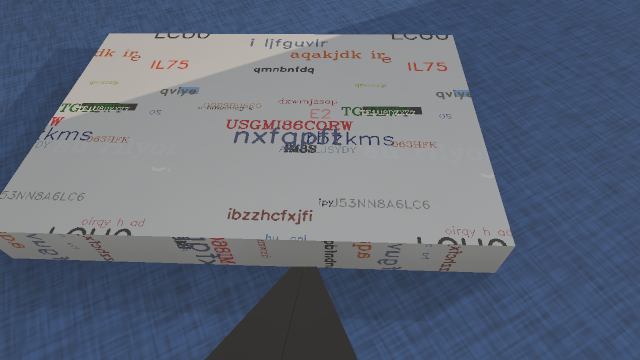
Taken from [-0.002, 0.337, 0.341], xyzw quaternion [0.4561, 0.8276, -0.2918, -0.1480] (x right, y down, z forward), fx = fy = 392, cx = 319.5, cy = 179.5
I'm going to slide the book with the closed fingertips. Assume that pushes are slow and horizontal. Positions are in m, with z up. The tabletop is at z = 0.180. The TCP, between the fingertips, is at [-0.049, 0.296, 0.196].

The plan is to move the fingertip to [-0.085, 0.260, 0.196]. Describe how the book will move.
It slides along with almost no turn.
